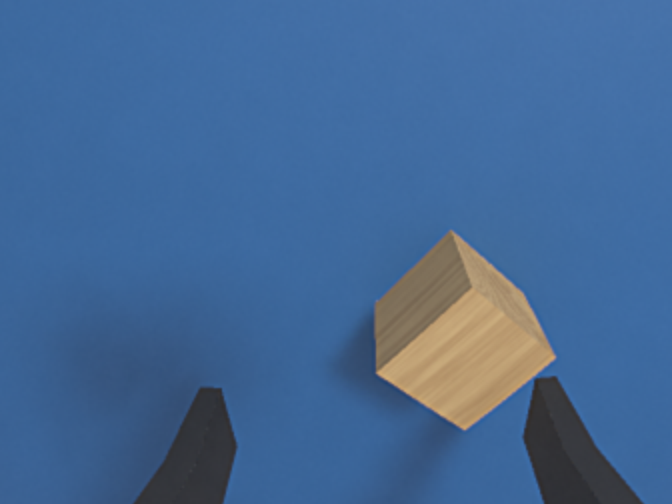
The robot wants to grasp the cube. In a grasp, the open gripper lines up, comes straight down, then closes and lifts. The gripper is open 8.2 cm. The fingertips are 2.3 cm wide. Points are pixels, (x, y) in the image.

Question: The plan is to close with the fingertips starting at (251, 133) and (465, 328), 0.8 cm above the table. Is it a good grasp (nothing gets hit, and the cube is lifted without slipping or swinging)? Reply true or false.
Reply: false
